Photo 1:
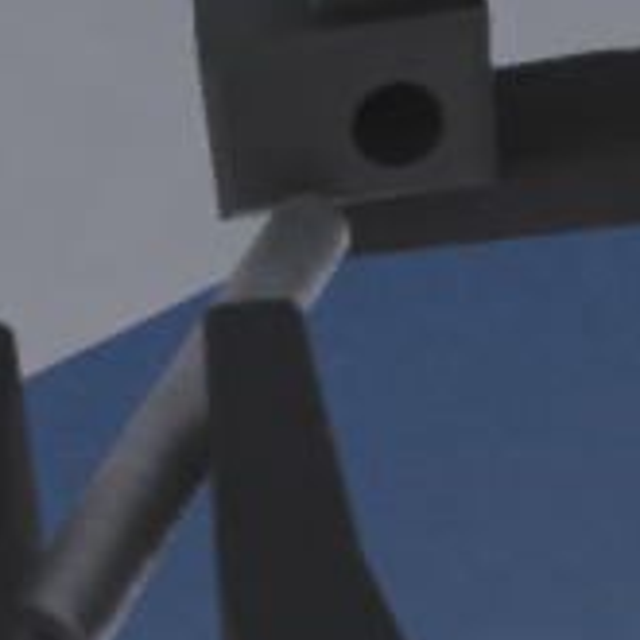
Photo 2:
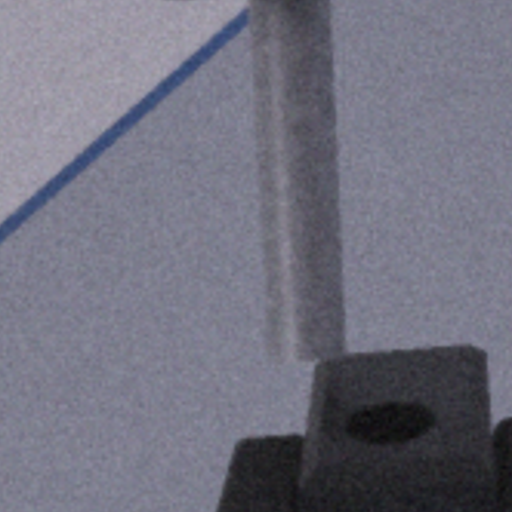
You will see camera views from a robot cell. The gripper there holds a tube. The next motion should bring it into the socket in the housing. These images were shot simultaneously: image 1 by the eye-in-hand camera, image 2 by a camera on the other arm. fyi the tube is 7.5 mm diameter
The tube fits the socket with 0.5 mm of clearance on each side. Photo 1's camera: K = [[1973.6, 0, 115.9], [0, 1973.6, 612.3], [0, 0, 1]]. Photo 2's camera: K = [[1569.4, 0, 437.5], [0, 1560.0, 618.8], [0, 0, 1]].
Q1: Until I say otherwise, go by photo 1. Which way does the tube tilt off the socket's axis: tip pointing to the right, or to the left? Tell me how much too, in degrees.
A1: Right, 21 deg
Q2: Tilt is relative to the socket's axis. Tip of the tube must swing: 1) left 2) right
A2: 1
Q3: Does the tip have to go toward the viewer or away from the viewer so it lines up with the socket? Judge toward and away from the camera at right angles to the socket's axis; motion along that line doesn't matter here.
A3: Toward
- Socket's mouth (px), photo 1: [398, 125]
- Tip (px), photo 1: [310, 230]
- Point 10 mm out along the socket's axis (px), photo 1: [410, 178]
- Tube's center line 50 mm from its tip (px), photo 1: [105, 549]
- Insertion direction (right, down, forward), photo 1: [0.00, -0.65, 0.76]
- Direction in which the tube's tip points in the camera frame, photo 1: [0.37, -0.61, 0.70]
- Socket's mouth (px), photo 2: [390, 422]
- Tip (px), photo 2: [307, 358]
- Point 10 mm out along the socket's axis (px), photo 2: [378, 321]
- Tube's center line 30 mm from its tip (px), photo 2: [290, 26]
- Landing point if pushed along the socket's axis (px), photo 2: [311, 385]
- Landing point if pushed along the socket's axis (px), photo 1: [307, 215]
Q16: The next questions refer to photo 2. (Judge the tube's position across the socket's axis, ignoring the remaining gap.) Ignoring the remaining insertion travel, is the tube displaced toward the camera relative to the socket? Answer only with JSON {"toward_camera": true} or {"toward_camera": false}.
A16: {"toward_camera": false}
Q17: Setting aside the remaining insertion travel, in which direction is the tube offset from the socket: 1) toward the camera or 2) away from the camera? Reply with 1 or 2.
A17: 2
